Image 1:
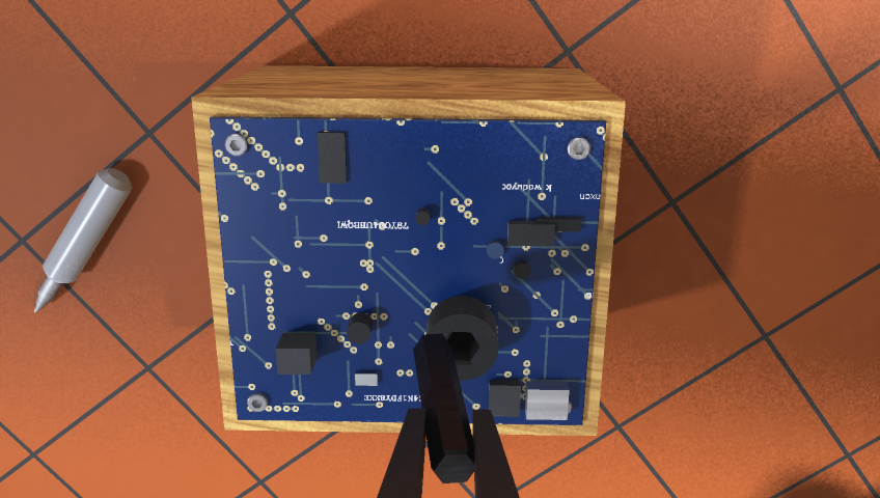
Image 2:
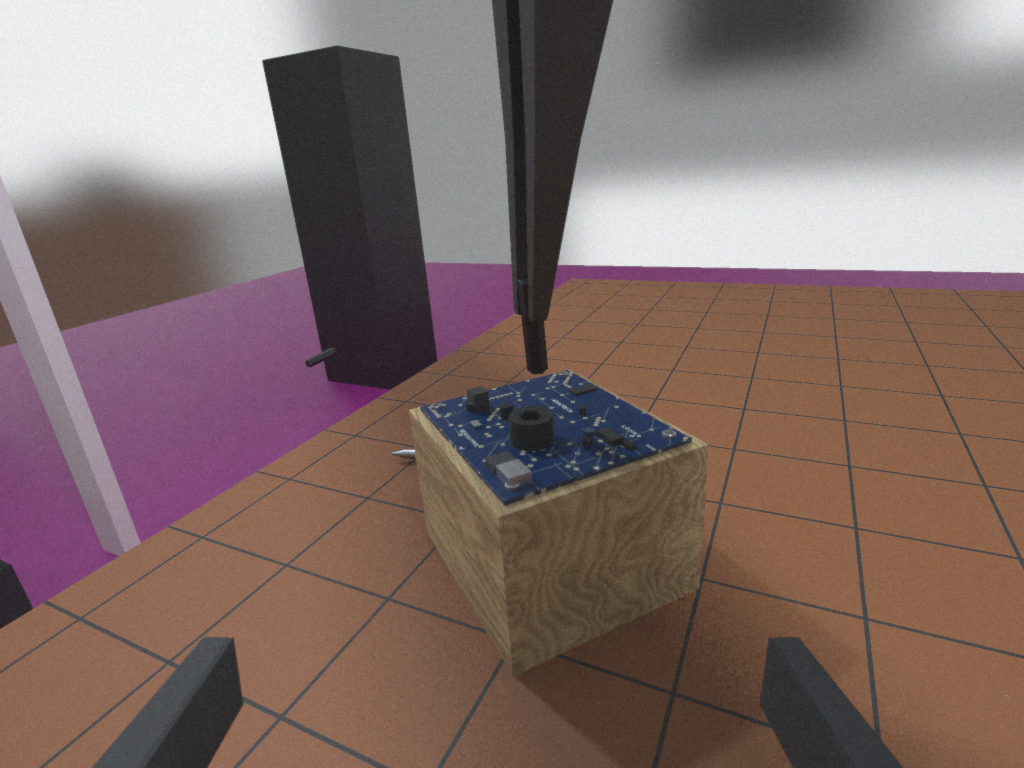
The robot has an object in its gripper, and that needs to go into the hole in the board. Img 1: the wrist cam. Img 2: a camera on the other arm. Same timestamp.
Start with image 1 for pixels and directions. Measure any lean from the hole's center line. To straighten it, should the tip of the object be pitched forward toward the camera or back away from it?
The tip should be pitched back away from the camera.

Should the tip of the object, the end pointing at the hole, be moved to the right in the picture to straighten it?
Yes

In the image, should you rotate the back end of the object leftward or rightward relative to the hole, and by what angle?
Leftward, 7.7°

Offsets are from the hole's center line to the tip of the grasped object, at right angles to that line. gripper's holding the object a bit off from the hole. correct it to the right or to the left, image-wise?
to the right

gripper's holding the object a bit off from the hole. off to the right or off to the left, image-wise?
to the left

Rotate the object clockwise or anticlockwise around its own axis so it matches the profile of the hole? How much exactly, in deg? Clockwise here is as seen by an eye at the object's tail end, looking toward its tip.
0.0°

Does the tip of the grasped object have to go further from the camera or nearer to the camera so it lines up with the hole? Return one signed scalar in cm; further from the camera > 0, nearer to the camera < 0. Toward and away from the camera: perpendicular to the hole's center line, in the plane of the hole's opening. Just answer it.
0.68

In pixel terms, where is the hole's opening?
[461, 347]

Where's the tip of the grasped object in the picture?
[432, 347]

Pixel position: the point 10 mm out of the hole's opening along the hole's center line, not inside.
[462, 370]

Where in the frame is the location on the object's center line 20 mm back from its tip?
[444, 410]

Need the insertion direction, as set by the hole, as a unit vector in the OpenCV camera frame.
[0.02, -0.33, 0.94]

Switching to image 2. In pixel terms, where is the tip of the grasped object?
[537, 370]

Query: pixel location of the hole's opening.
[530, 415]

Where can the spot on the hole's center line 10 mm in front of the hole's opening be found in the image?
[529, 388]

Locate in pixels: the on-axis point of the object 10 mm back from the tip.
[535, 345]

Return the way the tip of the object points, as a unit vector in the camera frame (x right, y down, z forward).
[0.11, 0.85, 0.52]

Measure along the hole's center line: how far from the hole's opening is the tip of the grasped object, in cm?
1.35 cm

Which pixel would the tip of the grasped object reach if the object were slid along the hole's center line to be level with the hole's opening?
[539, 404]

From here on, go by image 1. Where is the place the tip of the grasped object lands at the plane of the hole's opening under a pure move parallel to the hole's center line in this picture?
[433, 318]
